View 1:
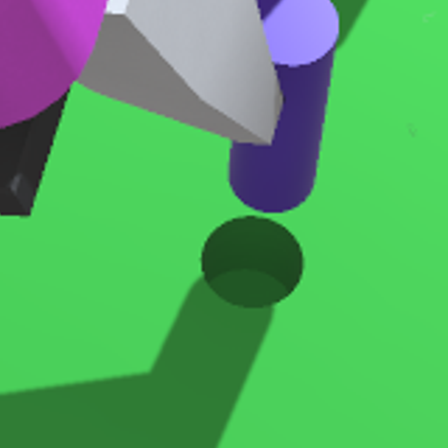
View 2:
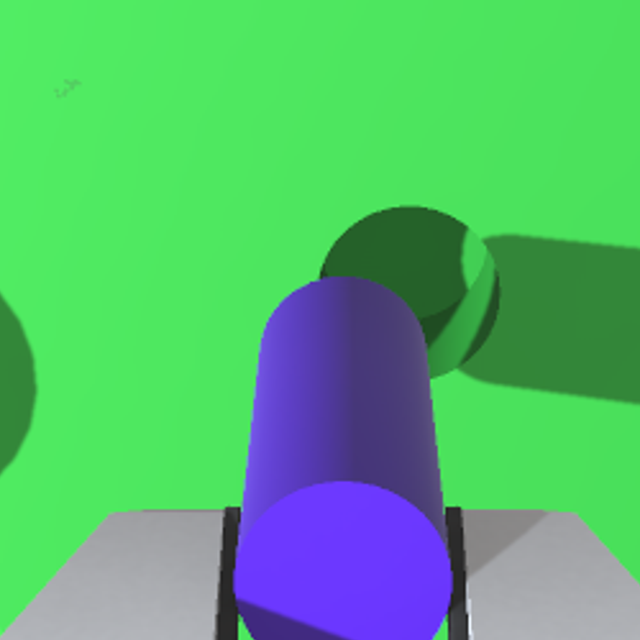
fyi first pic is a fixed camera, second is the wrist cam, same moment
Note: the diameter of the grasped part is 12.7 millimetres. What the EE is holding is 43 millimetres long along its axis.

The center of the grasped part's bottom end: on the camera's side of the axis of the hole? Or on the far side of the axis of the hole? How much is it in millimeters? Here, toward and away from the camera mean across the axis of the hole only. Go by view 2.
camera's side, 0.7 mm

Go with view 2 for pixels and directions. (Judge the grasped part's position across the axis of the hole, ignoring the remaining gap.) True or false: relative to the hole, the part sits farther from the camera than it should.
False
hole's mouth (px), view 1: (252, 261)
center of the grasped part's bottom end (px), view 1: (271, 174)
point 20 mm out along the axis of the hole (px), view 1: (260, 199)
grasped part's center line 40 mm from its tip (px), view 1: (290, 36)
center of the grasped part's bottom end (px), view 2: (343, 356)
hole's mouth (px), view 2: (408, 294)
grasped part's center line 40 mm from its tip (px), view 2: (343, 561)
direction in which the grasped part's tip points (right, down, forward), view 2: [0.00, -0.28, 0.96]
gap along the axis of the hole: 18.0 mm
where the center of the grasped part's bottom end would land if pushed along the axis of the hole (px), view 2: (343, 290)
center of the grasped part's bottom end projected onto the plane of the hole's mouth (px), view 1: (264, 230)
